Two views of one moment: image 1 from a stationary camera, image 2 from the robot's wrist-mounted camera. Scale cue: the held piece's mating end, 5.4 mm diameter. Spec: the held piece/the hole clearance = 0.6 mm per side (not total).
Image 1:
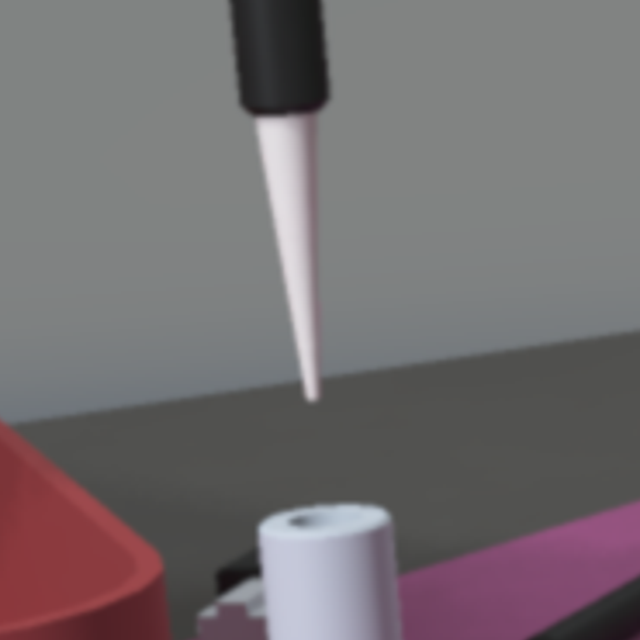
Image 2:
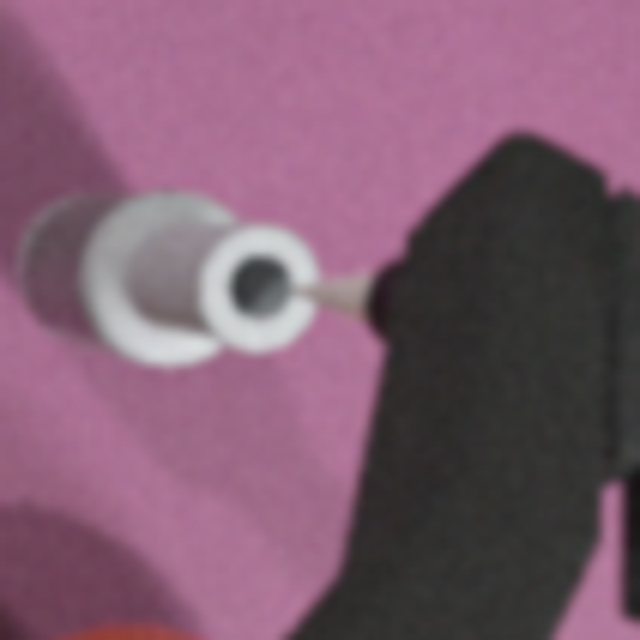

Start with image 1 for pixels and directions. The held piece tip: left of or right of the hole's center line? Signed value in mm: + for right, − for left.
0.0

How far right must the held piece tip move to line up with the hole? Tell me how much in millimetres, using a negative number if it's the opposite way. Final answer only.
0.0

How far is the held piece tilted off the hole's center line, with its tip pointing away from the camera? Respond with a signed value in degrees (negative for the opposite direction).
0

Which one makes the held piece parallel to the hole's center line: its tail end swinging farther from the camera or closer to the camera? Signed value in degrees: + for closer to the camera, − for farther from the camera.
0
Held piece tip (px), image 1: (313, 398)
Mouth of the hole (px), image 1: (324, 518)
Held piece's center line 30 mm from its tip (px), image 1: (280, 49)
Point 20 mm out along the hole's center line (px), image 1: (303, 292)
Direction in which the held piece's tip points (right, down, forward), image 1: [0.08, 0.96, 0.26]
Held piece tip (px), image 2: (299, 291)
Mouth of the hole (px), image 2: (260, 287)
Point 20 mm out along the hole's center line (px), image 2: (335, 295)
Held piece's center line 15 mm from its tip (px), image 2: (360, 298)
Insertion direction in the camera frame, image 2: [-0.48, 0.07, 0.87]
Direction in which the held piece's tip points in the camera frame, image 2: [-0.48, 0.07, 0.87]
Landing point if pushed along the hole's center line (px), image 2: (260, 286)
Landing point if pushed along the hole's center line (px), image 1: (324, 518)
